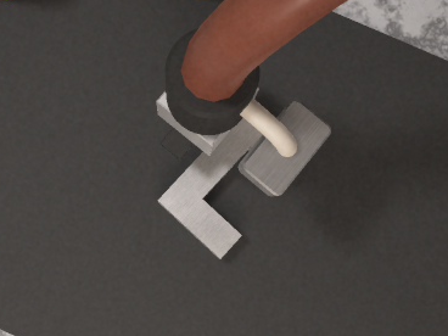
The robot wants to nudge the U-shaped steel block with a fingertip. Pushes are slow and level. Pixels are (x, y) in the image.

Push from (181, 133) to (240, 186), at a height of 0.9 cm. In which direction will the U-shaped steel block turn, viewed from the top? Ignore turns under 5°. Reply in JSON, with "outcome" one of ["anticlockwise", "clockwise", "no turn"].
{"outcome": "no turn"}
